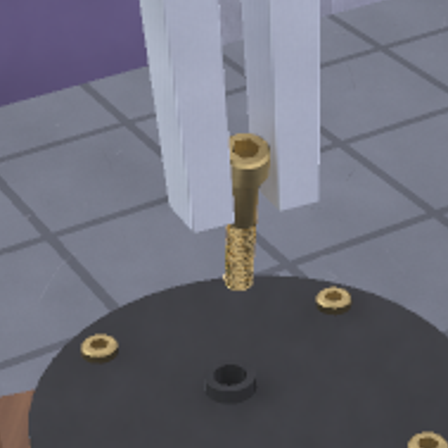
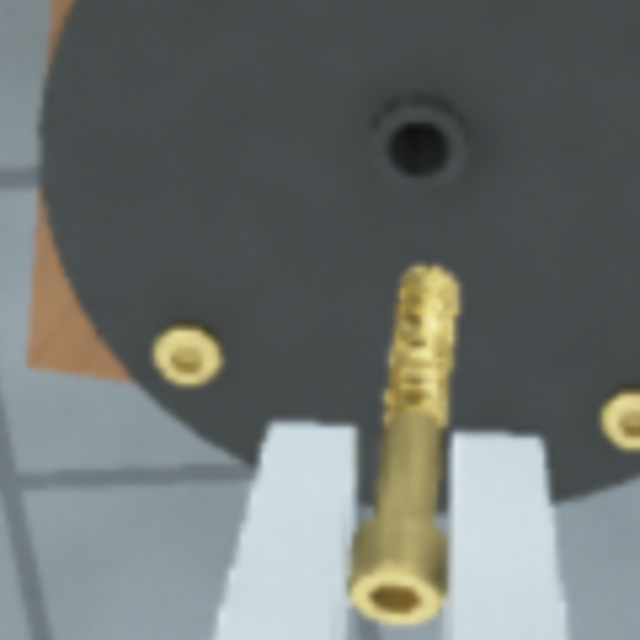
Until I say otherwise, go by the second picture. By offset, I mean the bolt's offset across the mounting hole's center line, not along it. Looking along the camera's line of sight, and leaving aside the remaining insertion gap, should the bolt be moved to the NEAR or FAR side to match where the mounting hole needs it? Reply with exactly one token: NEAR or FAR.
NEAR
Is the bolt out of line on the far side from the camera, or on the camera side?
On the far side from the camera, 2.0 mm.
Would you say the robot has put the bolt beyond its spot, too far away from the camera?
Yes
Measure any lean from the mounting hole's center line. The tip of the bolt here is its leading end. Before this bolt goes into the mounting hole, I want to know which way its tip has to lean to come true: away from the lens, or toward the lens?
Away from the lens
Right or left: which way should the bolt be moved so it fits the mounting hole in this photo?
left
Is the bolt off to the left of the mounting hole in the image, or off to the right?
It's off to the right.
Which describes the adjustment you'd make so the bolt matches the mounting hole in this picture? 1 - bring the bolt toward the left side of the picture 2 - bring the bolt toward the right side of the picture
1
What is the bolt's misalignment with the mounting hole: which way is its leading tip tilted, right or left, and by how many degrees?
Right, 2.6 degrees
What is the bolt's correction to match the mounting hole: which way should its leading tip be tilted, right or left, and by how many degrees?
Left, 2.6 degrees
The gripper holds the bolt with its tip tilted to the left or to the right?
The tip is tilted to the right.
